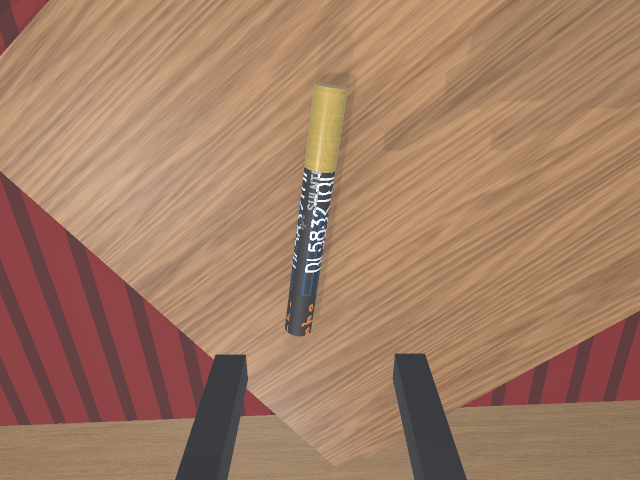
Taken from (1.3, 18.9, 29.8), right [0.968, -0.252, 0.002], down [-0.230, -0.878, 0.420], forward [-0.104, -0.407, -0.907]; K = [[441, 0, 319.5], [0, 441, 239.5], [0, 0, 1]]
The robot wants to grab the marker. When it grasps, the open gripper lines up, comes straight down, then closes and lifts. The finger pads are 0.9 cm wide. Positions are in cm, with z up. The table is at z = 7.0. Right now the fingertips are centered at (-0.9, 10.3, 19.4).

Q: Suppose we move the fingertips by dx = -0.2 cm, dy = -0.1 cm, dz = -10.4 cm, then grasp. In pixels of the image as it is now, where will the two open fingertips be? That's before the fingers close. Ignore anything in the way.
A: (274, 228) and (357, 227)

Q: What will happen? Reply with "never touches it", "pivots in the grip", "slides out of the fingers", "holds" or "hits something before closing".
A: never touches it

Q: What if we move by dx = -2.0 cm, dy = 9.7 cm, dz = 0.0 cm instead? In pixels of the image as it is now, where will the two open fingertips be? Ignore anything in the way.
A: (11, 29) and (214, 29)

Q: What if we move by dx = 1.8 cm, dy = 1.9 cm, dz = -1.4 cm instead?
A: (291, 272) and (432, 271)
